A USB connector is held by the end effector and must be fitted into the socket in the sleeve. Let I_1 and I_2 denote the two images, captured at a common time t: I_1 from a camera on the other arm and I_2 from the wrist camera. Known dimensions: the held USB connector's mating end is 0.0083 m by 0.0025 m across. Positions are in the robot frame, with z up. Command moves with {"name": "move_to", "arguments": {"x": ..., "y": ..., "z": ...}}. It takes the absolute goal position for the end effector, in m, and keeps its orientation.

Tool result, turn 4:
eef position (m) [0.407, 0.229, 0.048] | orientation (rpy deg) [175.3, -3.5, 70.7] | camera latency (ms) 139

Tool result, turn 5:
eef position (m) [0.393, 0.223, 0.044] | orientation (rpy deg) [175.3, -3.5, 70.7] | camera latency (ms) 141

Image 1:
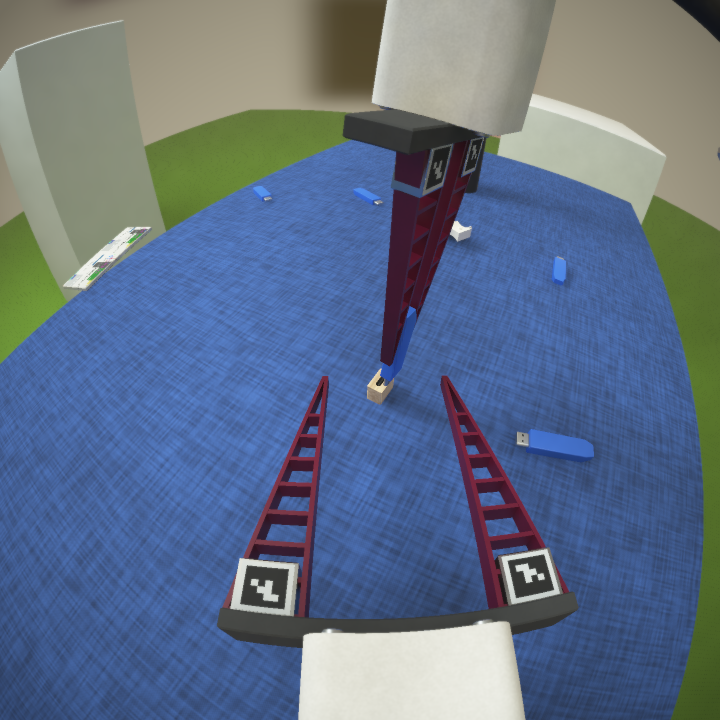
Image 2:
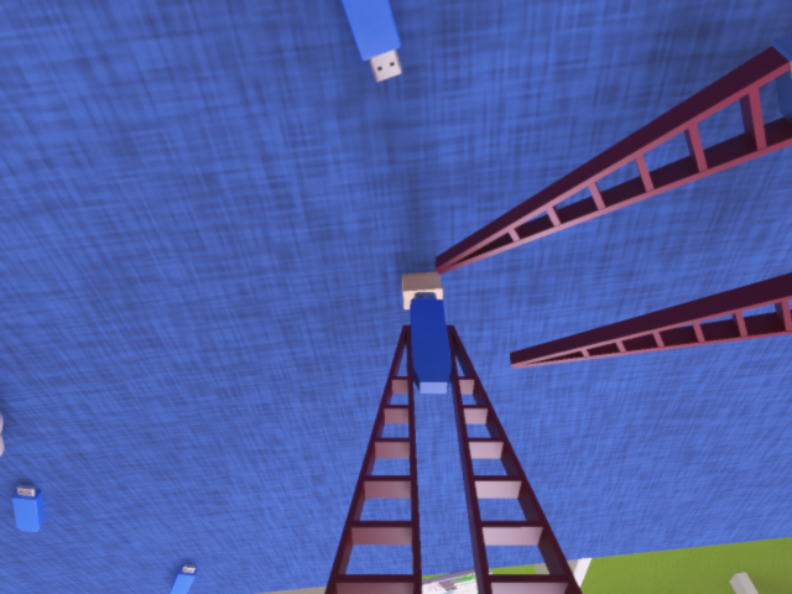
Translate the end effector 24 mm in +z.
{"name": "move_to", "arguments": {"x": 0.393, "y": 0.223, "z": 0.068}}

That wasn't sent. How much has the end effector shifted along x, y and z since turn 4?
[-0.014, -0.006, -0.004]
